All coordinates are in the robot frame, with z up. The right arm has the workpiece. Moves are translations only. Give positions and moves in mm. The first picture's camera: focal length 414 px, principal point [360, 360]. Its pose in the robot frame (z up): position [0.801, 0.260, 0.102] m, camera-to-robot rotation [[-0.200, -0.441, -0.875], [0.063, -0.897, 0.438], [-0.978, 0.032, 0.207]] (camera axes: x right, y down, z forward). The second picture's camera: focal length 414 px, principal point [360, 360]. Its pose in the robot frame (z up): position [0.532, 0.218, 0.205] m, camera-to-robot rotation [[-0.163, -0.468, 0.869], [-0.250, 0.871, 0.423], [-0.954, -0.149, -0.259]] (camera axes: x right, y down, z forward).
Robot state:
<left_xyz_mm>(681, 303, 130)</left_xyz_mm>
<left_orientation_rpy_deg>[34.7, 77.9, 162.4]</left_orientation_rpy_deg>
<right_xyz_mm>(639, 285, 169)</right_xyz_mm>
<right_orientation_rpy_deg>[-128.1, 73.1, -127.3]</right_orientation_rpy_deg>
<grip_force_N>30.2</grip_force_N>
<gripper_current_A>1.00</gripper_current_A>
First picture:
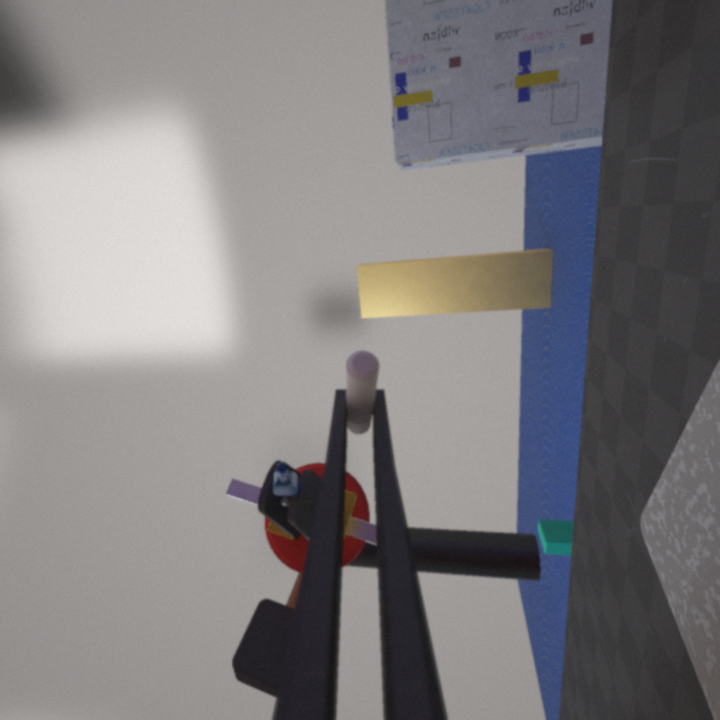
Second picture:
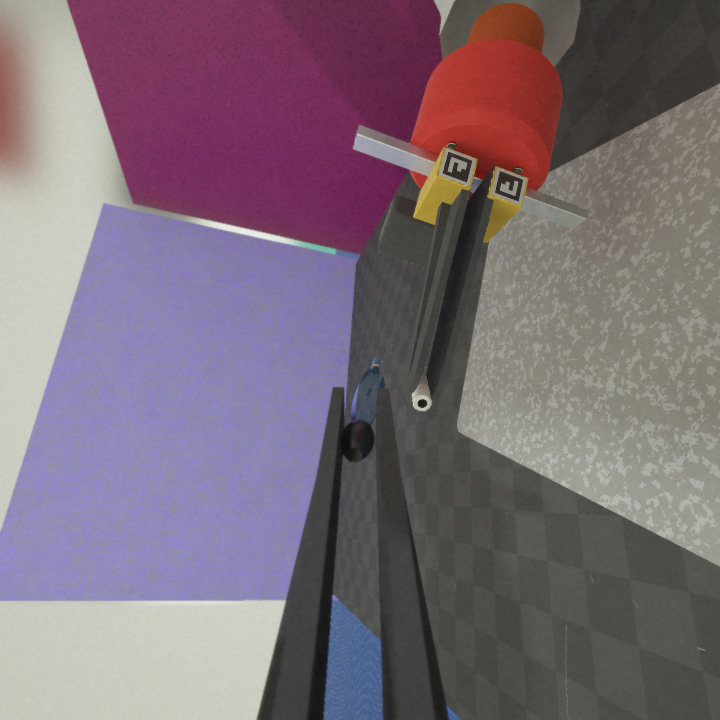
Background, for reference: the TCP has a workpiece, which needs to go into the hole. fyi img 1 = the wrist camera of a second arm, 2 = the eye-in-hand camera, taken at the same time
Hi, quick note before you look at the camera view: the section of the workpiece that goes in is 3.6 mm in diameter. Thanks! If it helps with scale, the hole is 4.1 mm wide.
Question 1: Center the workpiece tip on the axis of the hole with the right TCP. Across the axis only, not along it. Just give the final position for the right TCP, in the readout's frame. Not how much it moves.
(634, 301, 146)

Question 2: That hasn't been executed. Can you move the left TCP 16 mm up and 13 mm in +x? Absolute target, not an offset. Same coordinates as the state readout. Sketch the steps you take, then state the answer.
Now at (681, 303, 130)
Move by (13, 0, 16)
x: 681 + 13 = 694
y: 303 + 0 = 303
z: 130 + 16 = 146
Final answer: (694, 303, 146)

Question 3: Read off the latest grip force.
30.2 N
